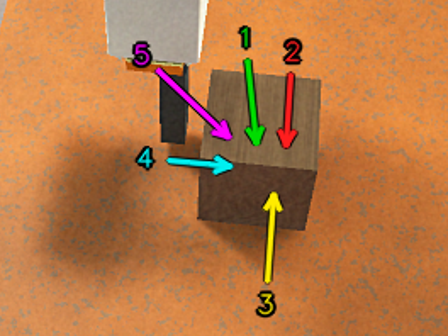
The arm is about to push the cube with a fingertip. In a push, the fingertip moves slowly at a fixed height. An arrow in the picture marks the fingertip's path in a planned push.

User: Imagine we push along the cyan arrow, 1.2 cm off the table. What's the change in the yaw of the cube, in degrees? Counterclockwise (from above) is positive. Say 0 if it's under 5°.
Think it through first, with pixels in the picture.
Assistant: The push goes from [169, 160] to [229, 166].
In the picture, it goes mostly right.
The center of mass is at [258, 150]. Projected to the push's height, it's at [256, 167].
The push's line passes through the center of mass.
Pushing right, through the center of mass, slides it with almost no turn.
Answer: 0
